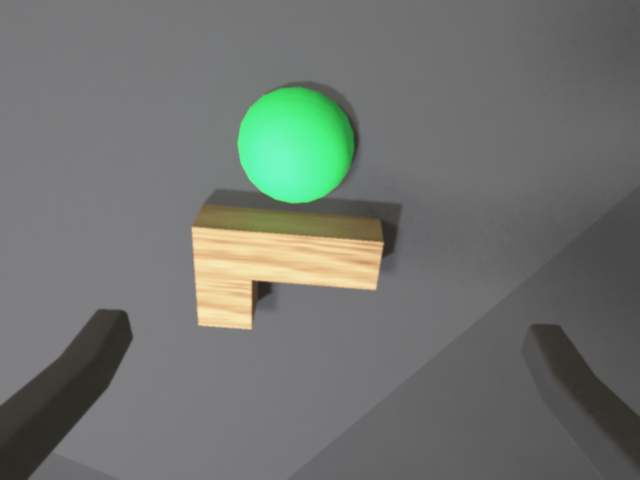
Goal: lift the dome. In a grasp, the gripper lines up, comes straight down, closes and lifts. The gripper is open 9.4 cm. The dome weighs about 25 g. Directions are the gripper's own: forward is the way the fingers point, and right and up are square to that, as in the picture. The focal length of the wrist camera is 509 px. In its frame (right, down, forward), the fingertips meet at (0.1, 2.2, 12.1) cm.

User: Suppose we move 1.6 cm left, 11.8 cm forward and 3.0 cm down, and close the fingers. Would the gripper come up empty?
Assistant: Yes

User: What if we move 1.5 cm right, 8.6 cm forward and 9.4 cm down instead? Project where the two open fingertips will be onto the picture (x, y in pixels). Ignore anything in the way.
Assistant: (259, 354) and (455, 361)

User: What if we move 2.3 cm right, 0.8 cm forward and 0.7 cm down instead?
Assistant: (232, 327) and (597, 340)
